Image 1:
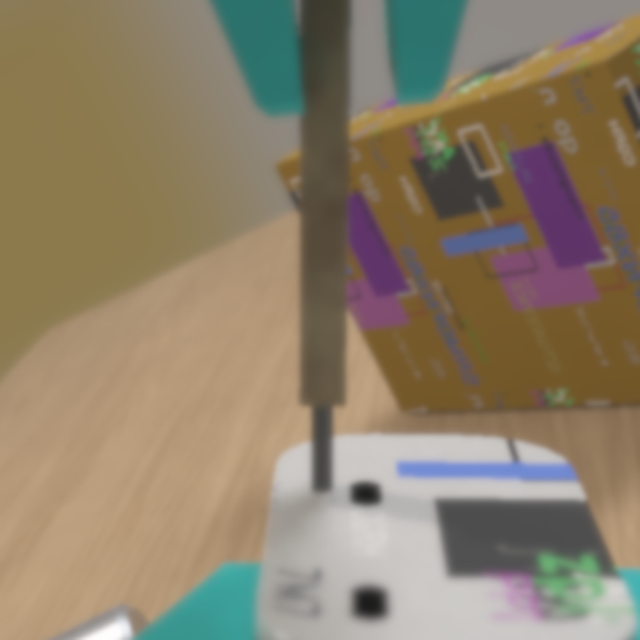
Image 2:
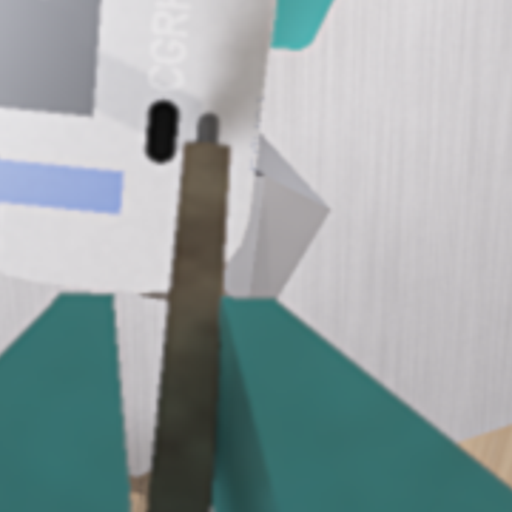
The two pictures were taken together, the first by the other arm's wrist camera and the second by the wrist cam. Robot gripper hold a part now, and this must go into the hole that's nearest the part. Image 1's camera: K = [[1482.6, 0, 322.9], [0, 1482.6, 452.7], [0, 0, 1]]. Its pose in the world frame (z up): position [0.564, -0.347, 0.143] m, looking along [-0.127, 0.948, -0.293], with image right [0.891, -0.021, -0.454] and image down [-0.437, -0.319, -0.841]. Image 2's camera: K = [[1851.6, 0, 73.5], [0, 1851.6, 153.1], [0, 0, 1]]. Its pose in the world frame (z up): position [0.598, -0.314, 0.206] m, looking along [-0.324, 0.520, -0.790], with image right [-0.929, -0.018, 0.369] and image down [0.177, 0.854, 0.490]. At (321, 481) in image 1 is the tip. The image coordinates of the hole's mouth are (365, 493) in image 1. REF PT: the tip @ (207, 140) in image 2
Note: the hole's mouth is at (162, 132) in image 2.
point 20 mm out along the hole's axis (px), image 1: (371, 206)
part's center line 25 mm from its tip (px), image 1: (325, 114)
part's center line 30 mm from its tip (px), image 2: (185, 413)
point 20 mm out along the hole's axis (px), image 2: (140, 305)
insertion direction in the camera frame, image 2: [0.10, -0.52, 0.85]
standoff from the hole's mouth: 1 mm
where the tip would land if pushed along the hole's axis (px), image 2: (207, 133)
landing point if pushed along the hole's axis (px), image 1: (321, 493)

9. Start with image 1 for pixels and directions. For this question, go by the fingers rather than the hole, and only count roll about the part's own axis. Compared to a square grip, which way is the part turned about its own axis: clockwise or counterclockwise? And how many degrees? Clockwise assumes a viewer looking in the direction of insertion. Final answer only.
clockwise, 1.0°

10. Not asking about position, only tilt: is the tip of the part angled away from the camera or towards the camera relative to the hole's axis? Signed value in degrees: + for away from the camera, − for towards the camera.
1.8

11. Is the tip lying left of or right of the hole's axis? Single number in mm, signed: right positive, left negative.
-3
